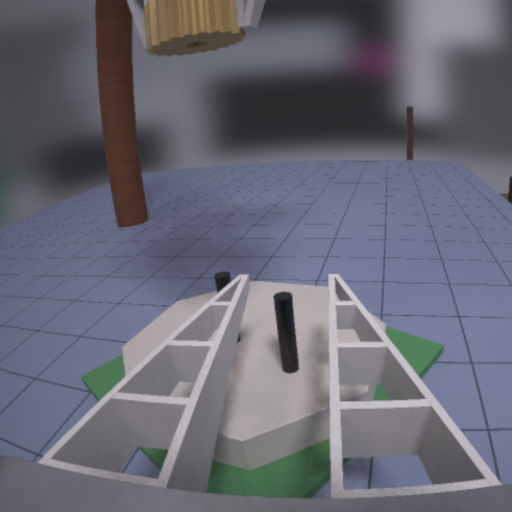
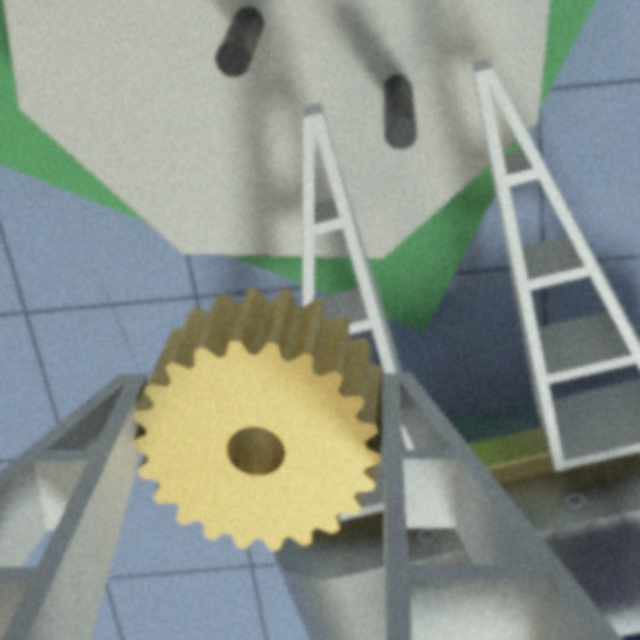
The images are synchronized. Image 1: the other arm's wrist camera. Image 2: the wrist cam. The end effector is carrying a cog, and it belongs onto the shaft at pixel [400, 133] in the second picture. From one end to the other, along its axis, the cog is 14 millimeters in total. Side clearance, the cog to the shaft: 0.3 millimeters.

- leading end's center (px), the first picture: [196, 44]
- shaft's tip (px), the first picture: [282, 295]
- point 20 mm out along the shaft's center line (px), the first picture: [277, 240]
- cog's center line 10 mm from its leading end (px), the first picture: [194, 13]
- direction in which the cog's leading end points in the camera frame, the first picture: [0.08, 0.90, 0.42]
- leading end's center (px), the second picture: [271, 390]
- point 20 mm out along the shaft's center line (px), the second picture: [402, 168]
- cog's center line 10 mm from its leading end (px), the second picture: [260, 432]
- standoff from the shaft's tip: 83.8 mm
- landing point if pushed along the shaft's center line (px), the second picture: [305, 172]
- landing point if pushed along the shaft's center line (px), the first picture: [225, 301]
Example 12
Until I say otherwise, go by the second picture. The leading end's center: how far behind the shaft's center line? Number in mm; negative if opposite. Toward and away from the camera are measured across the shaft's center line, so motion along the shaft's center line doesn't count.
+8.8
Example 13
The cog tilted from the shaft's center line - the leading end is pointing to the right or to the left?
right
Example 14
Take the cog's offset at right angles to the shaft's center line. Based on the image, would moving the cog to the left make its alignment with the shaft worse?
Yes
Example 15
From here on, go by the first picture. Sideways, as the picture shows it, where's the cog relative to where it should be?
Too far left
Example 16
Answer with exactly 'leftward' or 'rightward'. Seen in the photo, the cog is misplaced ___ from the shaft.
leftward
